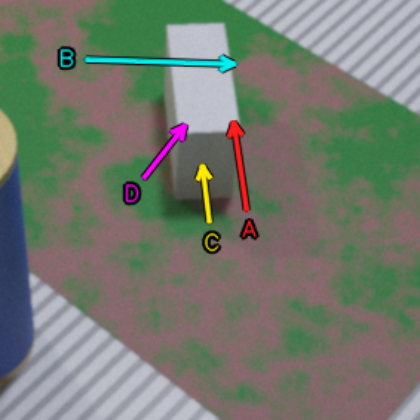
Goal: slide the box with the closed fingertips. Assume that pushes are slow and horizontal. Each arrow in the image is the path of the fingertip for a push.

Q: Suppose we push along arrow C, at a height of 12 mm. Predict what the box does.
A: It slides along with almost no turn.
